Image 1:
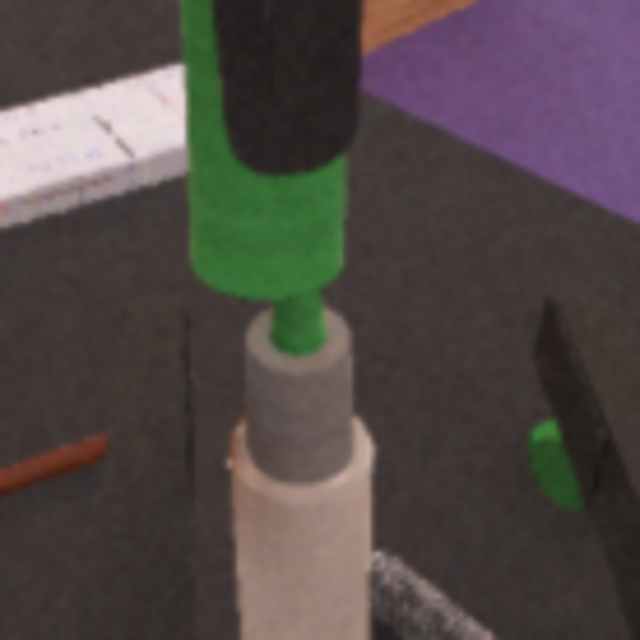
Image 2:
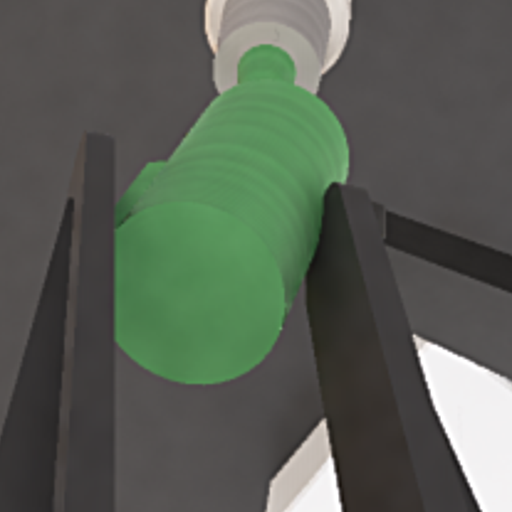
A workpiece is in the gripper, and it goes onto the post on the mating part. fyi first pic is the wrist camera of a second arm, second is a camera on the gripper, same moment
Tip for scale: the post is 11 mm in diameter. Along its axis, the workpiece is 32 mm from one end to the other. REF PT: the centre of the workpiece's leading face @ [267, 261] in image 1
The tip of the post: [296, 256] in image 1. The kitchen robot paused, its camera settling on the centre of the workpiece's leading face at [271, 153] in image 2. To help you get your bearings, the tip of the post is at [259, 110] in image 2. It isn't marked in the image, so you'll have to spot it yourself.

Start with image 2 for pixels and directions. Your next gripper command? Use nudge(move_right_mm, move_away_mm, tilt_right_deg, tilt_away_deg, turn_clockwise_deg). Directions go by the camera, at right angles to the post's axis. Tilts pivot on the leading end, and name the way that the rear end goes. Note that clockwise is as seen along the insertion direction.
nudge(-1.7, -3.1, 7, 3, 0)
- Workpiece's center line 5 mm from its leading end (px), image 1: [266, 212]
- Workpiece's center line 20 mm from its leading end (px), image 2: [224, 233]
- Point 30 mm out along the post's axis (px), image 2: [230, 261]
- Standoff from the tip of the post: 1 mm
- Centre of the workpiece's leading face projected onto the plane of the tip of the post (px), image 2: [272, 146]
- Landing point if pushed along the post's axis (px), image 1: [267, 273]
